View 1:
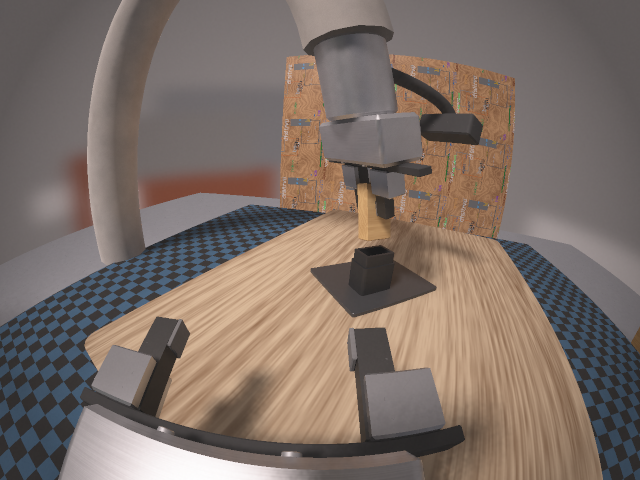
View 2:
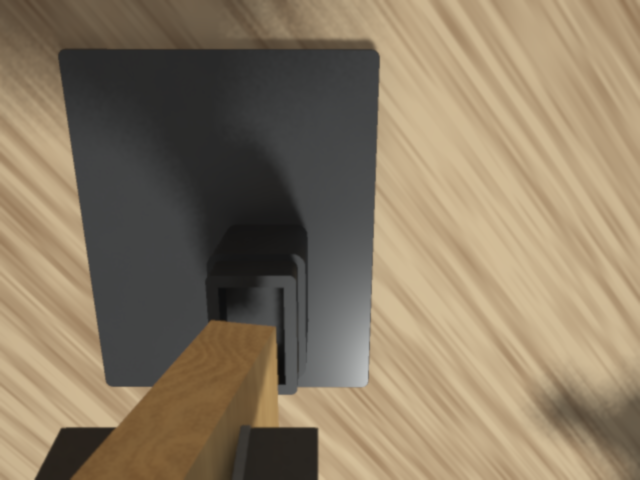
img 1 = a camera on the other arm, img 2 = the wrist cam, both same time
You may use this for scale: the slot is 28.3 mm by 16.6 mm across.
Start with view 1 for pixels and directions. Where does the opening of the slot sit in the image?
(374, 250)

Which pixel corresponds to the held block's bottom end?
(374, 238)

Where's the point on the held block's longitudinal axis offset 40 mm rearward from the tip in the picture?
(374, 196)

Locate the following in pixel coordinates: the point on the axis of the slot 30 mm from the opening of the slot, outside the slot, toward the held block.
(378, 221)

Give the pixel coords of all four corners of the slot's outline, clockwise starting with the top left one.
(358, 249), (380, 246), (390, 252), (368, 256)

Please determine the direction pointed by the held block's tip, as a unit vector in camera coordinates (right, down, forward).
[0.04, 0.98, 0.17]

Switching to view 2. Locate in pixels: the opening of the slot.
(252, 337)

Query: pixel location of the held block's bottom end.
(247, 373)

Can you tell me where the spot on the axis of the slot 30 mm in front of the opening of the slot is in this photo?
(233, 410)

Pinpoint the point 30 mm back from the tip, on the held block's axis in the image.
(191, 465)

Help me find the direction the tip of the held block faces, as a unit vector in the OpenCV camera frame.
[0.20, -0.30, 0.93]

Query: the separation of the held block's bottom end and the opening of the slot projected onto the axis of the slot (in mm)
13 mm

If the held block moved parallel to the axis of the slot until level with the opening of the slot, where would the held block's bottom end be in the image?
(253, 345)

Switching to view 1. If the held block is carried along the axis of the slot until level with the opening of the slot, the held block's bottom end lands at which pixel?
(373, 251)

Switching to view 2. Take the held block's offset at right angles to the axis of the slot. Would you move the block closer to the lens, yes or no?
Yes

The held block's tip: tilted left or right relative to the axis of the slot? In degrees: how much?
Right, 11°

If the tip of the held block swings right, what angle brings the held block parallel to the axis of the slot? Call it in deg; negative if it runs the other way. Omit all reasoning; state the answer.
-11

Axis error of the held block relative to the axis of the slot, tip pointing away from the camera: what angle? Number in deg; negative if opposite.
-4

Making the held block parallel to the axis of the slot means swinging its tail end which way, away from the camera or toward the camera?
Toward

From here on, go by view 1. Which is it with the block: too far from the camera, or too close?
Too close to the camera, 2 mm.

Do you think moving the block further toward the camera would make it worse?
Yes

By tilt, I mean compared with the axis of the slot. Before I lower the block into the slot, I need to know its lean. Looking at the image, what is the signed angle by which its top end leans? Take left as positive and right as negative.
8°

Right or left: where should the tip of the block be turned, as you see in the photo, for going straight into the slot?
left
